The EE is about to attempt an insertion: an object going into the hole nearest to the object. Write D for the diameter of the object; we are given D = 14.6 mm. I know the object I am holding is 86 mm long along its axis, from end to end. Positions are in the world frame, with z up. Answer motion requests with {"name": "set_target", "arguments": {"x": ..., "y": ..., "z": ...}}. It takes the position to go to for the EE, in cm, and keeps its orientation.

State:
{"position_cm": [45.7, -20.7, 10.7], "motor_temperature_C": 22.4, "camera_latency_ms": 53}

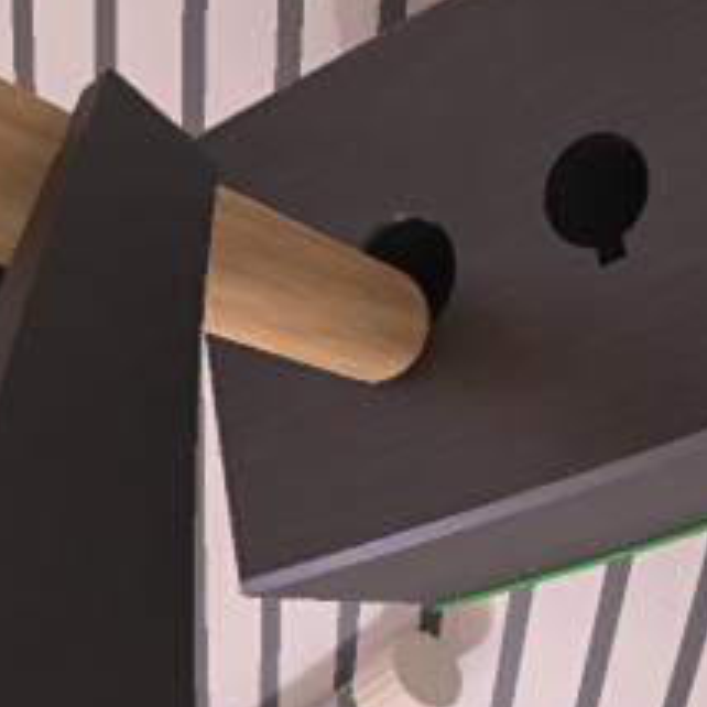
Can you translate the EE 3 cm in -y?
{"name": "set_target", "arguments": {"x": 45.7, "y": -23.7, "z": 10.7}}
